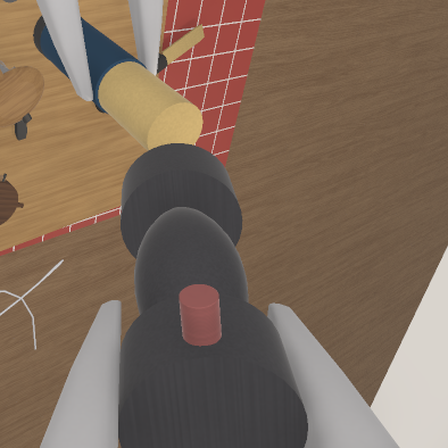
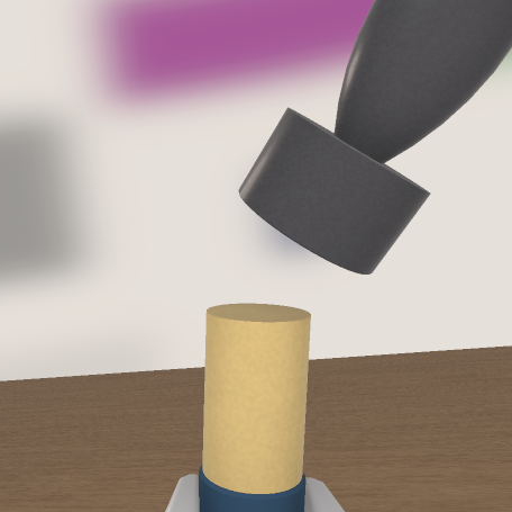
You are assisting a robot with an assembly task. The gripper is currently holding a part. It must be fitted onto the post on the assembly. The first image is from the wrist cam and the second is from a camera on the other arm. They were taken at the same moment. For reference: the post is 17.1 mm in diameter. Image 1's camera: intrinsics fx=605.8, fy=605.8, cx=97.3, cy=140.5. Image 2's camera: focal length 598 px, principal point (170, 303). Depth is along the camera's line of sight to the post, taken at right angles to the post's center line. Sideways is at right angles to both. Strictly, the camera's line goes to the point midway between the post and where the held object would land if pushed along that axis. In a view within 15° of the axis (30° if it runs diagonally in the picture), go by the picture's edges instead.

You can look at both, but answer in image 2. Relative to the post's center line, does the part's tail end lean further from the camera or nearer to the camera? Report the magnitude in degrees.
10 deg nearer
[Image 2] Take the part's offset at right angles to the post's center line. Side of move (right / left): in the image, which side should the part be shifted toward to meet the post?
Left
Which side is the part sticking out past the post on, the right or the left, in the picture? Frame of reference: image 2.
right
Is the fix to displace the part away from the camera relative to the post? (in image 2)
No
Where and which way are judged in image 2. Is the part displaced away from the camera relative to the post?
Yes
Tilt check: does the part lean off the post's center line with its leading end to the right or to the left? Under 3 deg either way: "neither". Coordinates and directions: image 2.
left
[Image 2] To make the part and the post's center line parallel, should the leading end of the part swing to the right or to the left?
right
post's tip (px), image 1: (175, 132)
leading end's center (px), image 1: (176, 193)
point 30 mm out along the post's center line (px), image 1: (249, 194)
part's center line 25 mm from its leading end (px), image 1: (184, 247)
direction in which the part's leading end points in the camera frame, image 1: [0.05, -0.37, 0.93]
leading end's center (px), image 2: (304, 230)
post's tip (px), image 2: (258, 312)
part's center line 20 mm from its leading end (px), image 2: (373, 125)
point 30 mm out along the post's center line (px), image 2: (265, 123)
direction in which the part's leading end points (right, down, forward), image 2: [-0.47, 0.79, 0.38]
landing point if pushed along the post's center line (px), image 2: (300, 305)
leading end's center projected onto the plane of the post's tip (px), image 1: (148, 166)
